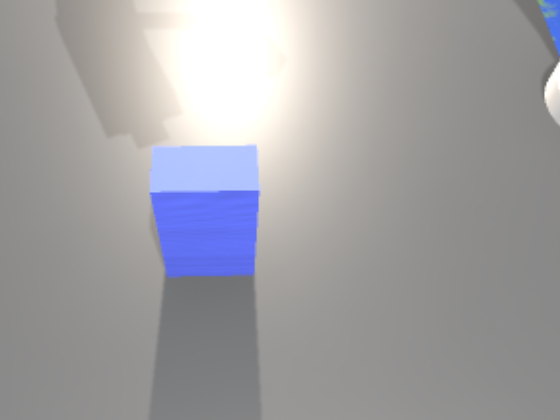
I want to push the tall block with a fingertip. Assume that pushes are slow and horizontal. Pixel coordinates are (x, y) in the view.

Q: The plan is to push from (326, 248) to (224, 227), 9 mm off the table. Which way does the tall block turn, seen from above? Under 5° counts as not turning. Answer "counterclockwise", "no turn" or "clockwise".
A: counterclockwise
